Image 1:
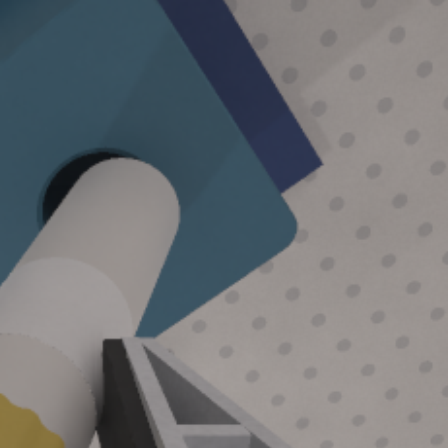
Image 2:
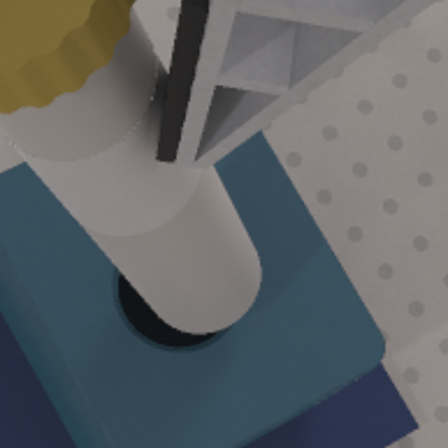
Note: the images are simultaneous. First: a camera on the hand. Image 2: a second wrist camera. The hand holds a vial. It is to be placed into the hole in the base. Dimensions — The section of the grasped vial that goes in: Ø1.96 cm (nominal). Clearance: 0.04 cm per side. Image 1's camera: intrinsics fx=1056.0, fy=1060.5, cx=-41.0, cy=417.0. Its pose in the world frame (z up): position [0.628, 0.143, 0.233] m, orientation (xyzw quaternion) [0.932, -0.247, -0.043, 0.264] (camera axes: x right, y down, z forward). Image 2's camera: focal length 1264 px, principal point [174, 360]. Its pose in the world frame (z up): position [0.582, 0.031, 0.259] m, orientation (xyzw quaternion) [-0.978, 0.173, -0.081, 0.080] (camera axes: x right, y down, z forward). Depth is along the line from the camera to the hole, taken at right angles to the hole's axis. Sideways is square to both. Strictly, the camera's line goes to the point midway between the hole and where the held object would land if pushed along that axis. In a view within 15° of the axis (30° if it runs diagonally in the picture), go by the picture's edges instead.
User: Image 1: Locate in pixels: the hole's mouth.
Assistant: [99, 210]

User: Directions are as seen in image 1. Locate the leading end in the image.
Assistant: [123, 212]

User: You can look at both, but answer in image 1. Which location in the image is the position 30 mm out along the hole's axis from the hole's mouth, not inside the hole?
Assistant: [131, 277]

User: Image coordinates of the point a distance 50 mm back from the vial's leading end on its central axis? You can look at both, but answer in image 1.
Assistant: [59, 328]

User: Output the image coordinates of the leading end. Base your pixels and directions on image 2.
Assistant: [203, 278]

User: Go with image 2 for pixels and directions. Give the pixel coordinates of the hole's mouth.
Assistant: [178, 287]

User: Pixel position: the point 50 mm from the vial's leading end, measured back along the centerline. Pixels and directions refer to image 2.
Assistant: [126, 161]

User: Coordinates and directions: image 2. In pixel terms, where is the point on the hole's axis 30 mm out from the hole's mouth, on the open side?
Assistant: [205, 238]

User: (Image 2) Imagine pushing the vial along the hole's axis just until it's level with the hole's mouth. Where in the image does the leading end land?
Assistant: [200, 284]

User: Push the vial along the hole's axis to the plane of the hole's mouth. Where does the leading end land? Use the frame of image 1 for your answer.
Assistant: [119, 204]

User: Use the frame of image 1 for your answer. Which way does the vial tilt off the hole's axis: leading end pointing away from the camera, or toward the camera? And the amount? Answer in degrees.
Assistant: away, 11.1°

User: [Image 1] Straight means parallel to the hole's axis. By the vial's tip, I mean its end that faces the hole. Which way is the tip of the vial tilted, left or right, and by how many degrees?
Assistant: Right, 17.6 degrees

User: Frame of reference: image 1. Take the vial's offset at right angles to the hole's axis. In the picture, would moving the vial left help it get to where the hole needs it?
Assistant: Yes

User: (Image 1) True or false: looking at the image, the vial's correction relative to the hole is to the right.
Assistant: False

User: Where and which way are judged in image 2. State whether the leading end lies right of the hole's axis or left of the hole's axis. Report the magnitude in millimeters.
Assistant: right, 3 mm
